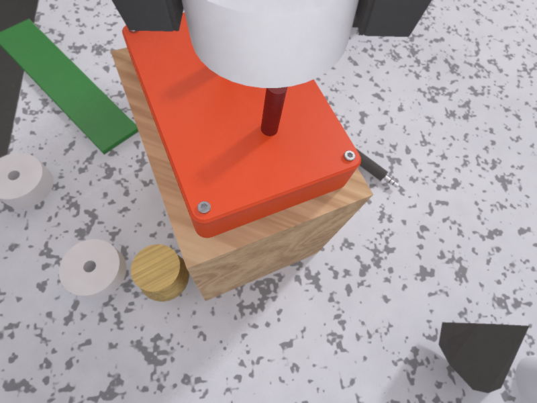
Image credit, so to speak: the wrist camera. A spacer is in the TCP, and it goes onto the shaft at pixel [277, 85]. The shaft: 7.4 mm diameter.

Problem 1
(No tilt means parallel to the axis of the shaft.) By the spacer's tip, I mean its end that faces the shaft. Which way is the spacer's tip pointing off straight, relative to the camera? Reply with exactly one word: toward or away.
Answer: toward
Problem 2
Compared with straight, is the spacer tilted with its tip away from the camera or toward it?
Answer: It's tilted with its tip toward the camera.
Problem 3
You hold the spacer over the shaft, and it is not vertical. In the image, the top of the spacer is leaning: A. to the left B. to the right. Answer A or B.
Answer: A
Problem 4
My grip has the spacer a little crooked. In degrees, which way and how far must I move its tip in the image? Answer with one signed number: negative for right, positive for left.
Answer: 6°
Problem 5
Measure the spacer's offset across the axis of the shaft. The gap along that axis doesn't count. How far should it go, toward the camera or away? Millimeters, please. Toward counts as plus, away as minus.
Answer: -15 mm
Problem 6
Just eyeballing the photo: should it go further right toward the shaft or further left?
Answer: It should go further right.
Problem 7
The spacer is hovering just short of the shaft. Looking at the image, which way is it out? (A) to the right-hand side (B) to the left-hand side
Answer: B
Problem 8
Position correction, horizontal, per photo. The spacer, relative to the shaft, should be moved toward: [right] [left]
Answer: Right
